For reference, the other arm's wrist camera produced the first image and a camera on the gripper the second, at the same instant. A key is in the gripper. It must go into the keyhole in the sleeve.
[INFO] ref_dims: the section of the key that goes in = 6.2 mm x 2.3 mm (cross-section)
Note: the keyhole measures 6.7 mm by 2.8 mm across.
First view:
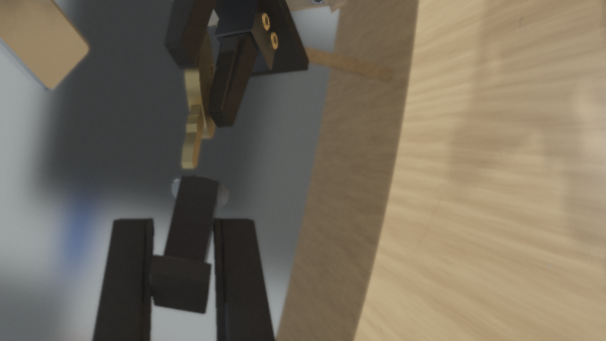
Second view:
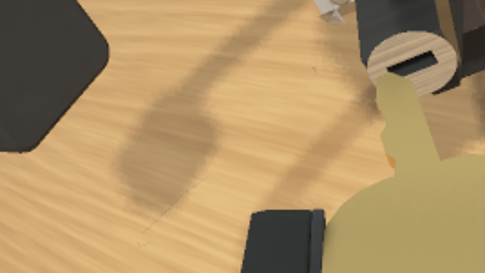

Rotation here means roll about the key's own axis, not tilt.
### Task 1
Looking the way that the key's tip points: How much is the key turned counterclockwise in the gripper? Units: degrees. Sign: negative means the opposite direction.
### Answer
15
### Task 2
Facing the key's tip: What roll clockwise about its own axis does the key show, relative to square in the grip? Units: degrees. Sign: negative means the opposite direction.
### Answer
15
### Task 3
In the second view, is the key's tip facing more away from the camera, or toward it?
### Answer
away
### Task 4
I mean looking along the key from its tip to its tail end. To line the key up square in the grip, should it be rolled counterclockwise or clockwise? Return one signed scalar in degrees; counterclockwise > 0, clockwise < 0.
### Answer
15
